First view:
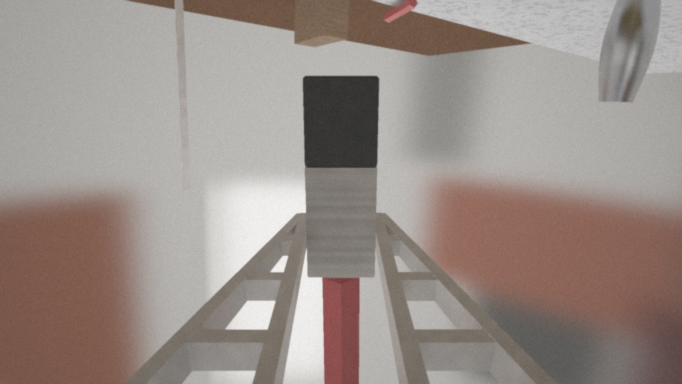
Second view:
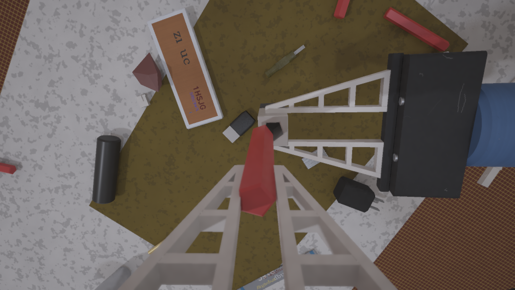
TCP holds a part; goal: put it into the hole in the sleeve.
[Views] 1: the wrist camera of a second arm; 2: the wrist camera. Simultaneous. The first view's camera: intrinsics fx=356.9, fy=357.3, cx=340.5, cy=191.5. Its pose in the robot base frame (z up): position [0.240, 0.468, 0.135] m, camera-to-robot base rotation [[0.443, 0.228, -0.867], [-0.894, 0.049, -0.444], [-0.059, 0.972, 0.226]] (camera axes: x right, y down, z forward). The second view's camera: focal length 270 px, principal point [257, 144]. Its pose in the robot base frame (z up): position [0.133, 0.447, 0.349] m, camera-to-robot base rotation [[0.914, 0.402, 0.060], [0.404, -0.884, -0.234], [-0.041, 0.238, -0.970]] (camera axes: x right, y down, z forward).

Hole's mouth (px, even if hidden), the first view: [340, 264]
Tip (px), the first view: [340, 272]
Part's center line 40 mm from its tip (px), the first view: [341, 374]
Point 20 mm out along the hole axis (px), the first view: [340, 321]
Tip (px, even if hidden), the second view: [262, 134]
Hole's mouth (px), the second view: [273, 131]
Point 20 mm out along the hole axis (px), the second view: [273, 140]
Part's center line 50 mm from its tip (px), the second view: [259, 164]
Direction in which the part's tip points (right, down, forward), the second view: [0.04, -0.30, 0.95]
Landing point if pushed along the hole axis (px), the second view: [262, 131]
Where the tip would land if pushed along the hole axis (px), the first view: [340, 255]
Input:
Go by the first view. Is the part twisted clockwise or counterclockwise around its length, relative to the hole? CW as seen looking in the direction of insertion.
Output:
Counterclockwise
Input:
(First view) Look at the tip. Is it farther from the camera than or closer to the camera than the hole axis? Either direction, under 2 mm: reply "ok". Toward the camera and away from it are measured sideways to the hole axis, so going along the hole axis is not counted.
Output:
Farther
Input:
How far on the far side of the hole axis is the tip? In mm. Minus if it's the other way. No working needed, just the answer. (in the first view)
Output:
6.8
